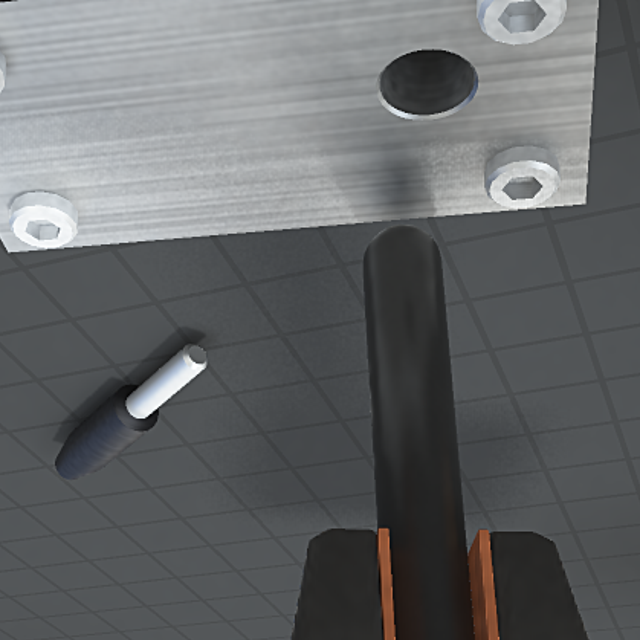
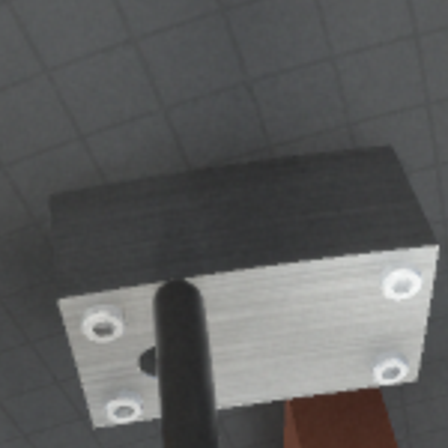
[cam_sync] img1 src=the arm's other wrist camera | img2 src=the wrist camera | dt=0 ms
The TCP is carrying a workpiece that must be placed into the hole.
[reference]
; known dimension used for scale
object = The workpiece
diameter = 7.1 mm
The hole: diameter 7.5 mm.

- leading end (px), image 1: (399, 234)
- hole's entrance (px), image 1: (426, 85)
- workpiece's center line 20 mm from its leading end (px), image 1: (413, 421)
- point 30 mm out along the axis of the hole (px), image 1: (428, 420)
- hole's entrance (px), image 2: (163, 362)
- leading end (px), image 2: (176, 285)
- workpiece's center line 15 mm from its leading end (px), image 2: (185, 375)
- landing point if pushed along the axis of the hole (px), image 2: (174, 278)
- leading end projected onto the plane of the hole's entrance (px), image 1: (399, 221)
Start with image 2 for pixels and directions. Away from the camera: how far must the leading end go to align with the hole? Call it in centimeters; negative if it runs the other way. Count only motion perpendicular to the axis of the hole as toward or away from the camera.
1.7
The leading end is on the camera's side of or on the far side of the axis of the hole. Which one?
camera's side
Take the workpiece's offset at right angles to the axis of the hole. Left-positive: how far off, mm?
-4 mm
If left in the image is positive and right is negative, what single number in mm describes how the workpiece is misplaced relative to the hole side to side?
-4 mm
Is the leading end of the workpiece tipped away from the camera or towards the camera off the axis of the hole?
towards
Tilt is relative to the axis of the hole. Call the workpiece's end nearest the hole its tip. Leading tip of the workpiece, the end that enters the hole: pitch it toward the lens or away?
Away
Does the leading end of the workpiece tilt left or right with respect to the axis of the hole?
right
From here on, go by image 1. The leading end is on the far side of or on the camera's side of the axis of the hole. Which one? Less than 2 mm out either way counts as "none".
far side
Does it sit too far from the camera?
Yes.
